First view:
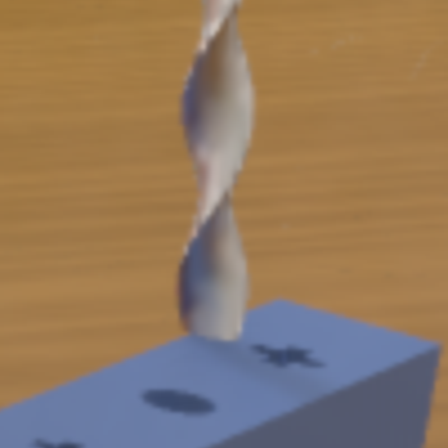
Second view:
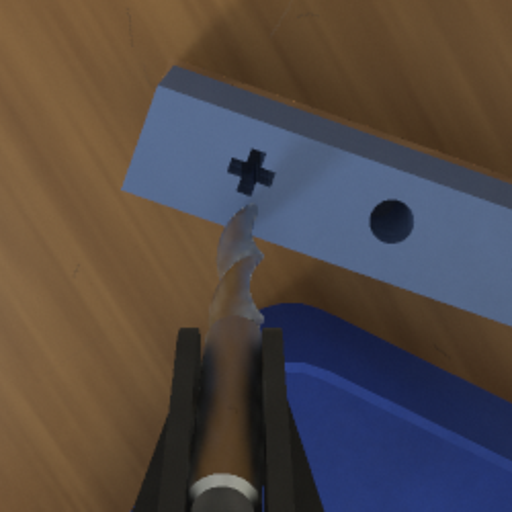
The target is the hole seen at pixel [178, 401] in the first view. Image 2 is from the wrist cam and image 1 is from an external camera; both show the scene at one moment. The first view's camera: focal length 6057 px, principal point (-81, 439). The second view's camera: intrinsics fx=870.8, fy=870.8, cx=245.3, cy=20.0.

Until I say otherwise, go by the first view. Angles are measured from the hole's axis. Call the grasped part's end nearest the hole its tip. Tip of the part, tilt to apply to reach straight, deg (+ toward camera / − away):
-2°

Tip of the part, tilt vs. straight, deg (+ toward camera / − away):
2°

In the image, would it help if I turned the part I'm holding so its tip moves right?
No

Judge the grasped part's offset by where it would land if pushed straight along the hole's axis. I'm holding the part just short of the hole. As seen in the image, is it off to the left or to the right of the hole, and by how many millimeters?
To the right, 2.3 mm

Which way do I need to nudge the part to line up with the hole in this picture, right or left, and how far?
Left, 2.3 mm

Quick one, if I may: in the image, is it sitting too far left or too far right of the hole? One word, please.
right

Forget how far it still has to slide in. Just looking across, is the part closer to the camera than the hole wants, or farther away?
farther away

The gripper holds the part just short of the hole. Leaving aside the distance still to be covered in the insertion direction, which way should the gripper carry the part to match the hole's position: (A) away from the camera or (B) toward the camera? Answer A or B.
B

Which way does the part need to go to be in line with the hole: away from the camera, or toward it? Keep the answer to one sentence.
It needs to go toward the camera.
